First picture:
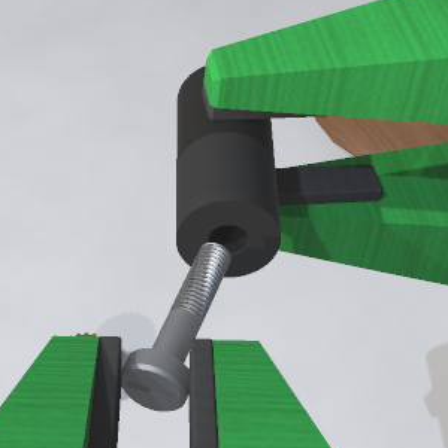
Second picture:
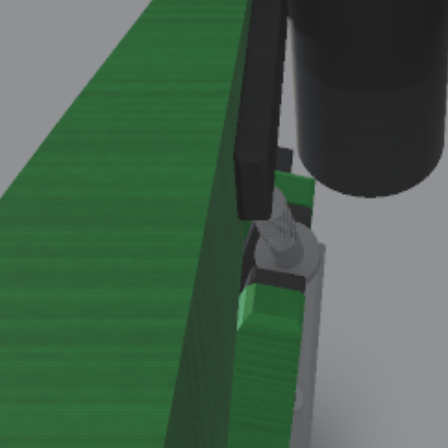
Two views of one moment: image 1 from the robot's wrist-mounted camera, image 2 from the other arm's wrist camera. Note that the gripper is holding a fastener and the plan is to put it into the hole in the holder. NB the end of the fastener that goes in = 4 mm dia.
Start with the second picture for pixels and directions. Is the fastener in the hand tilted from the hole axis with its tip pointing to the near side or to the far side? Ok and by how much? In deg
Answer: near side, 19 degrees

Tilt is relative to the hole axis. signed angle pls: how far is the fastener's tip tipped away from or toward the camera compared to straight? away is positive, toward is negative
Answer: -19°

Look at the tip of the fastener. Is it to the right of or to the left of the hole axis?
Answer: left

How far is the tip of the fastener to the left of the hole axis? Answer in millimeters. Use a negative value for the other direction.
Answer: 10.5

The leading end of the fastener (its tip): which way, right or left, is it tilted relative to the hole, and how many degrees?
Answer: Left, 4°

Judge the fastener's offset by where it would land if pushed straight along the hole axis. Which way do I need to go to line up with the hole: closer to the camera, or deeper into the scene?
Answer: Closer to the camera.

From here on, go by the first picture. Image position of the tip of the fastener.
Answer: [215, 253]

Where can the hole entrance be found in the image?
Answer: [228, 240]

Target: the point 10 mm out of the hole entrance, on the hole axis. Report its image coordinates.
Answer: [230, 294]

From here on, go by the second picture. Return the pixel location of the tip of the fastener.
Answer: [267, 202]

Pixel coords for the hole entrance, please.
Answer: [370, 138]

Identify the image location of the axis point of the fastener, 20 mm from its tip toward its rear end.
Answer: [288, 255]

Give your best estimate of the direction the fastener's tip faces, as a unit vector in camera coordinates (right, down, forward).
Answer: [-0.06, -0.46, -0.89]

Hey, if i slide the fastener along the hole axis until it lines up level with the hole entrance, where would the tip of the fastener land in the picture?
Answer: [259, 113]

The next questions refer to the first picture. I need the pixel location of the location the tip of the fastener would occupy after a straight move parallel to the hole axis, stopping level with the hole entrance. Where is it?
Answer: [213, 177]

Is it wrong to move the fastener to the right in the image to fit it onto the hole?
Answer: No

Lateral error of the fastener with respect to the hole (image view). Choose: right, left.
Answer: Left
